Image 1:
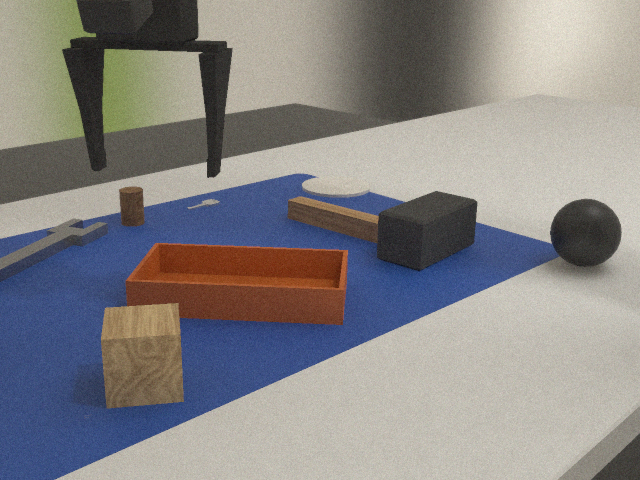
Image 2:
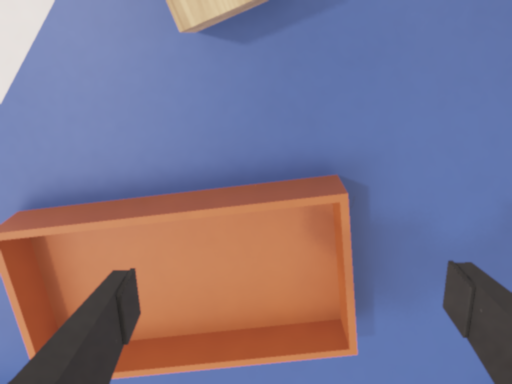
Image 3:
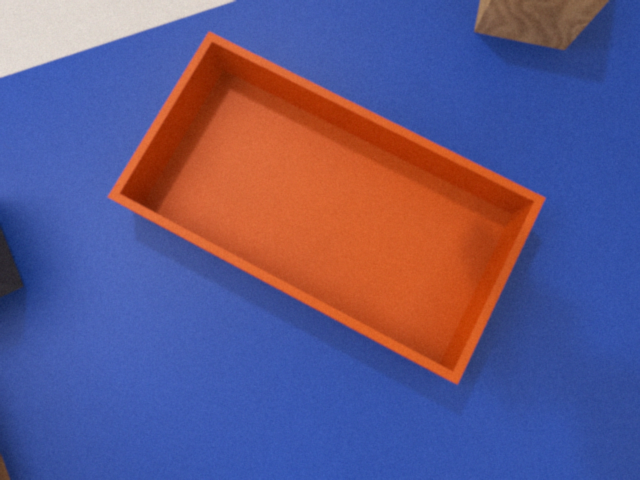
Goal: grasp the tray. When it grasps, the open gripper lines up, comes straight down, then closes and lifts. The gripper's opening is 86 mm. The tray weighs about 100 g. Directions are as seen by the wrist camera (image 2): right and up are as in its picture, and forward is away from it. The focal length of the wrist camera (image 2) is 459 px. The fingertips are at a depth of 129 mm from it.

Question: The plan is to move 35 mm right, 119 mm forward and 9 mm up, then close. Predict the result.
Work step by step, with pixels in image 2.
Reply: Open fingertips: (260, 226) and (419, 222)
Their height above the table: 11 mm
Way in: clear.
The fingers overlap it by 20 mm from their tips.
Width at the pads: 5 mm
Once gripped, the pads press on it head-on.
Weight: about 100 g
Center of mass: (187, 277), 91 mm horizontally from the middle of where it's gripped
The pads can hold that.
Answer: It's held firmly, and lifts cleanly.
